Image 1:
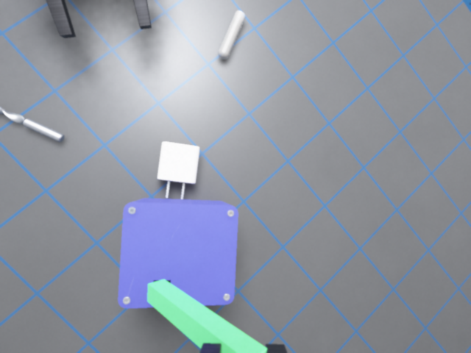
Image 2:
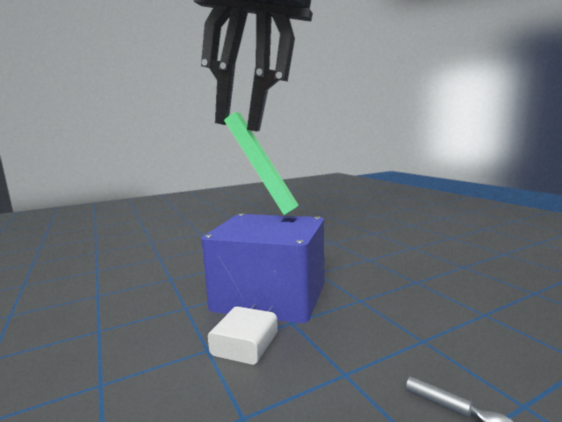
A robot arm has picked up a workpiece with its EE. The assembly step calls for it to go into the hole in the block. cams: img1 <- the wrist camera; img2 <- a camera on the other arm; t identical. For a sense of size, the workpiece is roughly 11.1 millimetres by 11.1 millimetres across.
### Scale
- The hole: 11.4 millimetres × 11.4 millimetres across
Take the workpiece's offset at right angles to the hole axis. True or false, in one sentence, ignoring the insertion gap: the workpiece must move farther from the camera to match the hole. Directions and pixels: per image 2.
True, it must move farther from the camera.
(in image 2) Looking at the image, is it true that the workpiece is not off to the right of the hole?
No
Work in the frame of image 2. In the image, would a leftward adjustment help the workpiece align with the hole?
Yes
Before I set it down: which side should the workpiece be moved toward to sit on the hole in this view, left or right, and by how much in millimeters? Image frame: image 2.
Left, 2.2 millimeters
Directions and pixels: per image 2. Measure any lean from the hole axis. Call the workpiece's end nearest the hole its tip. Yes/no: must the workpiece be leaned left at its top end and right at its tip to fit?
no
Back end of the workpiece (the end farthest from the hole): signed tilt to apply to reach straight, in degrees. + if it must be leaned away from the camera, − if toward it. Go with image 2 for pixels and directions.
-12°
